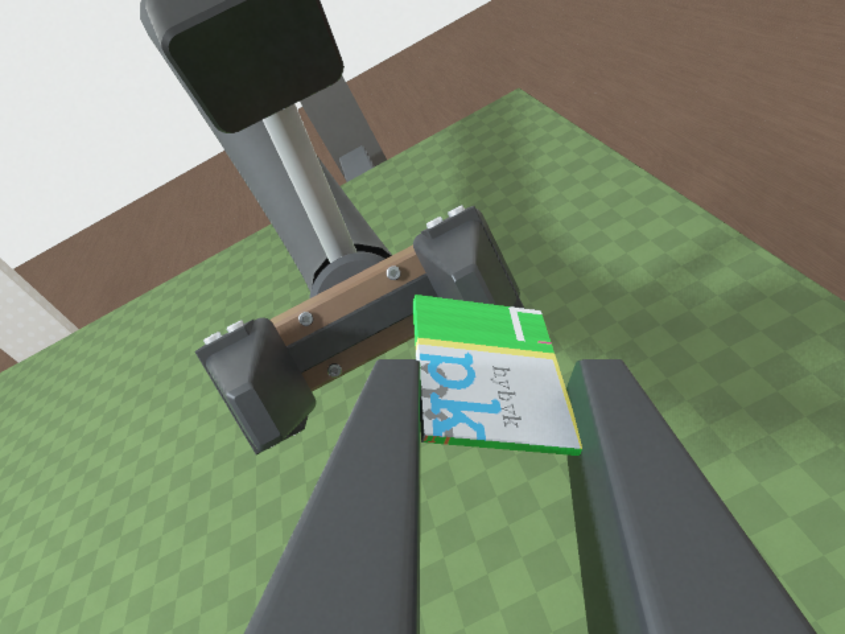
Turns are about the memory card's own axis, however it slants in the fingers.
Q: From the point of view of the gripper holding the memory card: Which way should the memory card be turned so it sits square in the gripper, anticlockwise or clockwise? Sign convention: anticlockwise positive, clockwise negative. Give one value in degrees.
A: 11.6

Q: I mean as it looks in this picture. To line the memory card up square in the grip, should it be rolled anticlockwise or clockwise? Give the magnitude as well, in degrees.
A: anticlockwise, 11.6°
